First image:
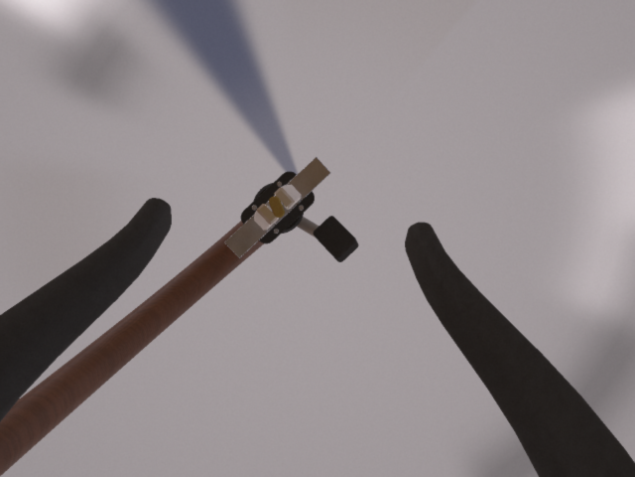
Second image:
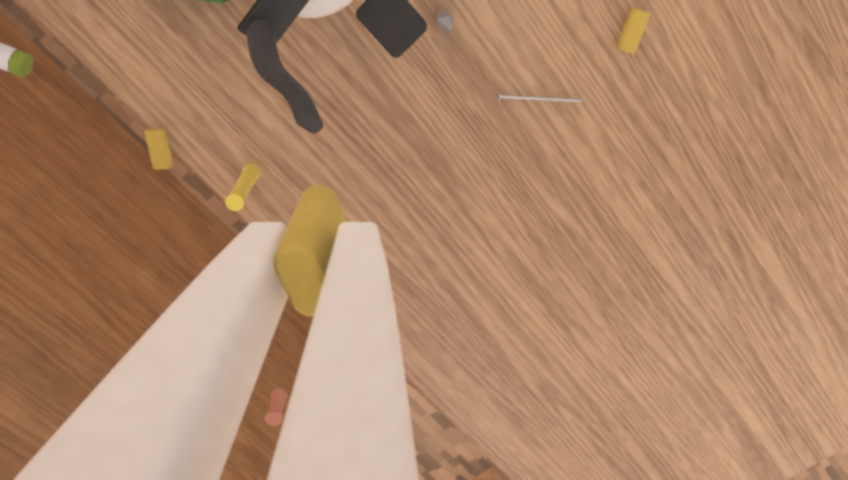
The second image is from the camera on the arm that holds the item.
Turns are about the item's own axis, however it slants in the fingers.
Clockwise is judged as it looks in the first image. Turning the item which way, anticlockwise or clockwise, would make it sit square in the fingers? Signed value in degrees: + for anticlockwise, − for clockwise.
19

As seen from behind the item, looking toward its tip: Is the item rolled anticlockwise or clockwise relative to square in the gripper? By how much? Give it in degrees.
anticlockwise, 19 degrees

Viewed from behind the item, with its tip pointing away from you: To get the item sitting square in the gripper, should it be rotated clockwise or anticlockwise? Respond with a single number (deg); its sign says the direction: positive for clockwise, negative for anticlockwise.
19

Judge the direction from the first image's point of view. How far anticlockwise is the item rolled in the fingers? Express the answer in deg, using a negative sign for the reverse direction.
-19

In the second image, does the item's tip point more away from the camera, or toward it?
away
